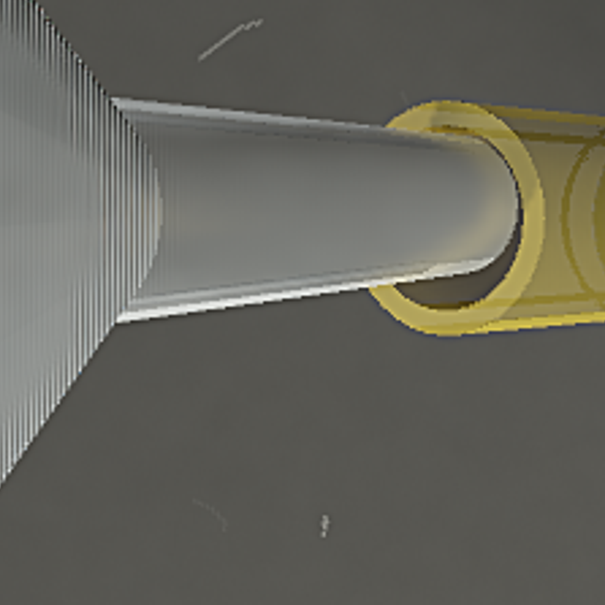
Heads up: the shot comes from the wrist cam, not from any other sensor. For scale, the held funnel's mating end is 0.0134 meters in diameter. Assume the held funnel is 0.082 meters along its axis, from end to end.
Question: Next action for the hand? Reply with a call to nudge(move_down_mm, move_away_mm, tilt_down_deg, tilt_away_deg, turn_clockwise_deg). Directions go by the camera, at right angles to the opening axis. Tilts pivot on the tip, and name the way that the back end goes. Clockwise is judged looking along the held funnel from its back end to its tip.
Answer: nudge(1.1, 1.5, -1, 3, 0)
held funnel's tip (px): (456, 204)
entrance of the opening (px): (444, 218)
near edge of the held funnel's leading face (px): (517, 204)
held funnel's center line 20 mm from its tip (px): (291, 207)

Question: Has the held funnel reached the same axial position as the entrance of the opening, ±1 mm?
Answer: yes
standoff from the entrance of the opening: 0.000 m
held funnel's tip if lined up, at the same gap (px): (440, 218)
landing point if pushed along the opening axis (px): (460, 204)
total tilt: 4°
